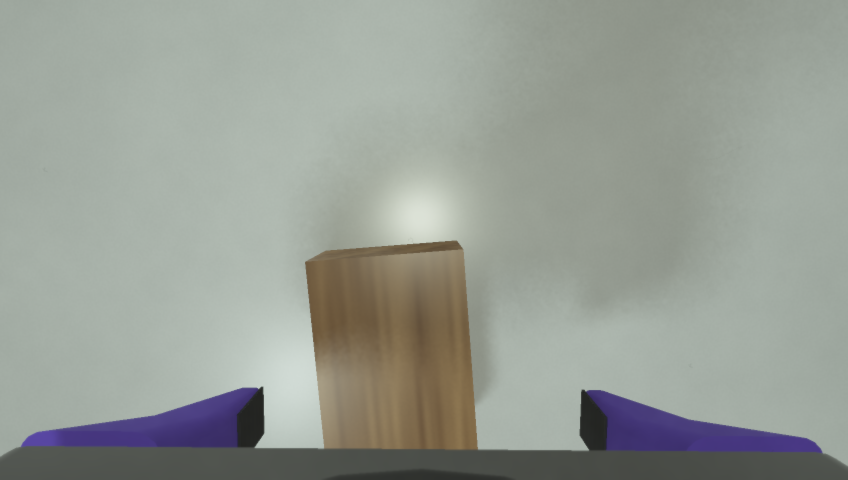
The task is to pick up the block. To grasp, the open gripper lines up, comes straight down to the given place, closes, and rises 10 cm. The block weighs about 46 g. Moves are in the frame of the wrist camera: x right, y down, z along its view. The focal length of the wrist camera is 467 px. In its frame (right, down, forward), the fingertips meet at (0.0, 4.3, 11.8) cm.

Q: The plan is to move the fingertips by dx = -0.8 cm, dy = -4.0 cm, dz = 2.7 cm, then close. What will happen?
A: It's held firmly, and lifts cleanly.

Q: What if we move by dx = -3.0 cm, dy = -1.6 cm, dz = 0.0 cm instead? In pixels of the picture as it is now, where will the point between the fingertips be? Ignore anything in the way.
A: (304, 346)

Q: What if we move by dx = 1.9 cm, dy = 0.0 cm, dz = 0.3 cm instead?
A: (494, 406)

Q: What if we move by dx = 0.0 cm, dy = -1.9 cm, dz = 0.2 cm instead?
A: (422, 333)
